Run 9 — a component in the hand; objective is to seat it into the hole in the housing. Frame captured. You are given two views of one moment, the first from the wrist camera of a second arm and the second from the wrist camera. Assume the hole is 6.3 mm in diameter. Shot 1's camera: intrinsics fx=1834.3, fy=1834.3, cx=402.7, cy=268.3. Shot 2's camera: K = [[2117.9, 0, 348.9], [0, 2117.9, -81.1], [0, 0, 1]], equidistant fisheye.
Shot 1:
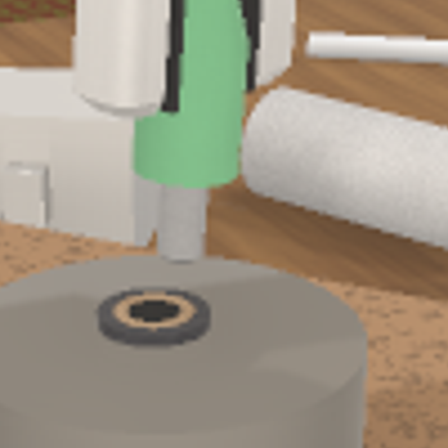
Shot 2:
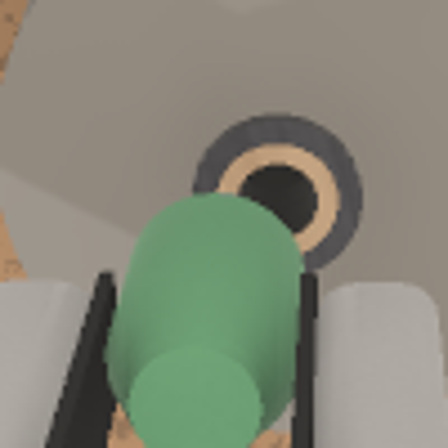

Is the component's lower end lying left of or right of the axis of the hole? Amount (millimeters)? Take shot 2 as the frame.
3.9 mm left
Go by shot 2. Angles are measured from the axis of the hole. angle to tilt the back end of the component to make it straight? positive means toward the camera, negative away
-2°
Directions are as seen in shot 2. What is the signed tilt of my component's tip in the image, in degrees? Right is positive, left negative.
3°
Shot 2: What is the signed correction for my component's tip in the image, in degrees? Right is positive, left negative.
-3°
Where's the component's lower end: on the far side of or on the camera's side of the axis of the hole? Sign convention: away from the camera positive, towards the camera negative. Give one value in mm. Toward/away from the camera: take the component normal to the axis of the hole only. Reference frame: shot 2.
-0.5
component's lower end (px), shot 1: (179, 257)
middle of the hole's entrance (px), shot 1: (154, 310)
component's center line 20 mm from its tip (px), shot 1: (190, 93)
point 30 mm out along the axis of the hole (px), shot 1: (152, 63)
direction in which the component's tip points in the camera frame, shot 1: [-0.11, 0.92, 0.37]
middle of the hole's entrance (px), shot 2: (277, 201)
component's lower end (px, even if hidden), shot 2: (225, 223)
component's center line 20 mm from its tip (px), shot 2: (208, 325)
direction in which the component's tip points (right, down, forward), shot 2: [0.00, -0.19, 0.98]
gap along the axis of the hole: 5.6 mm
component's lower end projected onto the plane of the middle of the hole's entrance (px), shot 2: (225, 197)
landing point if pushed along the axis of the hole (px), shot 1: (179, 301)
